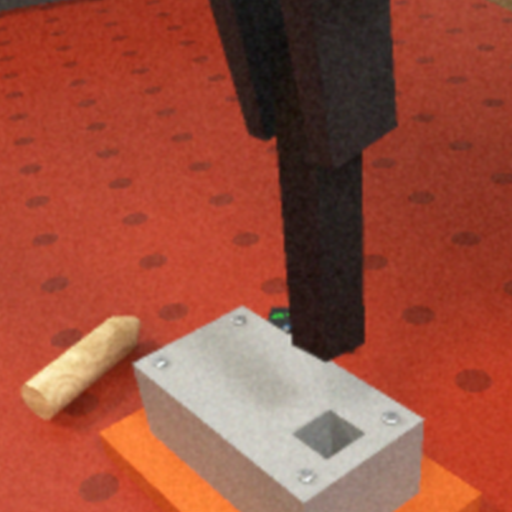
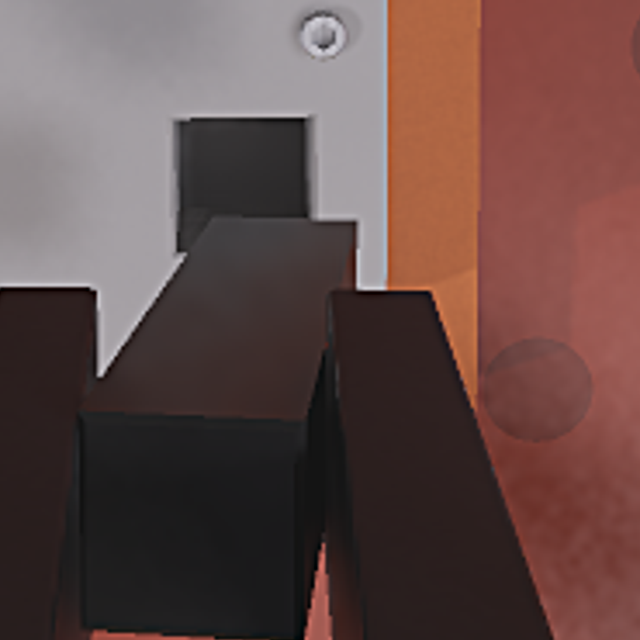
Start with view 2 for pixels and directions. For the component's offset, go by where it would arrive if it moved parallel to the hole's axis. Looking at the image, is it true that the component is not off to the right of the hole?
No
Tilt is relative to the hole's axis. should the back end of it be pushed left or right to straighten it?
right
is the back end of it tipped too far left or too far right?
left
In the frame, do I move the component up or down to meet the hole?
up
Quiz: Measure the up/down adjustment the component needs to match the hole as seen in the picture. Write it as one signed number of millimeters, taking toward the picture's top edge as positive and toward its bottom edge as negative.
+1.3 mm
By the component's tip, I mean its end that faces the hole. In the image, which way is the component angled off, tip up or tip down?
Tip down
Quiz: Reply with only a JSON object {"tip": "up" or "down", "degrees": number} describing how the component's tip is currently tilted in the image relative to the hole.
{"tip": "down", "degrees": 5}
